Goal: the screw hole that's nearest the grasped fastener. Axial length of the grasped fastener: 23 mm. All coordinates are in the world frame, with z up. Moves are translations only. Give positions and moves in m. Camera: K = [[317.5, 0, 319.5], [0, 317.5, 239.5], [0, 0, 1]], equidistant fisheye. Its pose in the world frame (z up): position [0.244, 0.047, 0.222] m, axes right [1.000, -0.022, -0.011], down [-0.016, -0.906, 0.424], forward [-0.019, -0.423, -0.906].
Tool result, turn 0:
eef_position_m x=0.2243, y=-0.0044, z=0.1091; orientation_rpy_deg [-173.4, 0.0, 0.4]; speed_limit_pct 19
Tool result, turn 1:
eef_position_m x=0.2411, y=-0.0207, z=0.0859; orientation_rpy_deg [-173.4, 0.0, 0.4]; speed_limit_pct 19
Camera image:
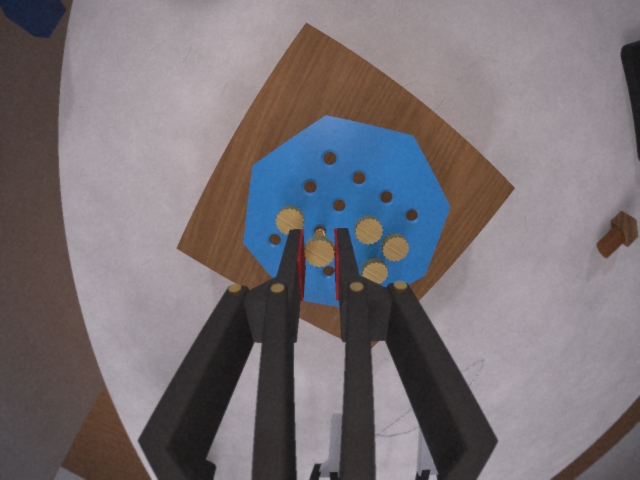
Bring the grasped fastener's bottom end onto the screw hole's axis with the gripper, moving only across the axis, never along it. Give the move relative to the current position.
x=0.0000, y=0.0000, z=0.0000
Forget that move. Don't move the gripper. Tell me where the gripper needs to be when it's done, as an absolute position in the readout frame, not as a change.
x=0.2411, y=-0.0207, z=0.0859
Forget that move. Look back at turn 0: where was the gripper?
x=0.2243, y=-0.0044, z=0.1091
